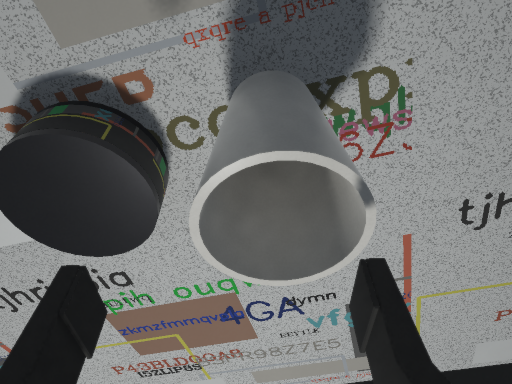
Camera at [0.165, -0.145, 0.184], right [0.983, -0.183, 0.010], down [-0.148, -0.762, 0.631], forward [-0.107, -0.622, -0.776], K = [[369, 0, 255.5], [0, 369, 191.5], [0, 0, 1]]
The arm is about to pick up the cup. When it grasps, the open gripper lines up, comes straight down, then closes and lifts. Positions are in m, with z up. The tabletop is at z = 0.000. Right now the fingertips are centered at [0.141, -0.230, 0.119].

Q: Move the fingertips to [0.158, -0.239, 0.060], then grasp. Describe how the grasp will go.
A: It's held firmly, and lifts cleanly.

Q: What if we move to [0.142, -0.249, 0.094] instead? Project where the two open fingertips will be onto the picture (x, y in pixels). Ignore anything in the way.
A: [146, 262] and [343, 257]

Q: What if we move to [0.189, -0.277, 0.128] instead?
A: [288, 378] and [508, 374]

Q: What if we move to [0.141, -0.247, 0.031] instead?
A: [170, 162] and [316, 159]

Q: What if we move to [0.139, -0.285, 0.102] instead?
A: [167, 334] and [342, 330]

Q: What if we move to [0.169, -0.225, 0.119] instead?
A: [189, 265] and [461, 259]

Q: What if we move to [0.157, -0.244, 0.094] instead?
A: [182, 249] and [386, 244]

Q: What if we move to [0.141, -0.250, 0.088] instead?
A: [147, 251] and [336, 247]

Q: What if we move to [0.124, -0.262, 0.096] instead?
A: [112, 294] and [298, 290]
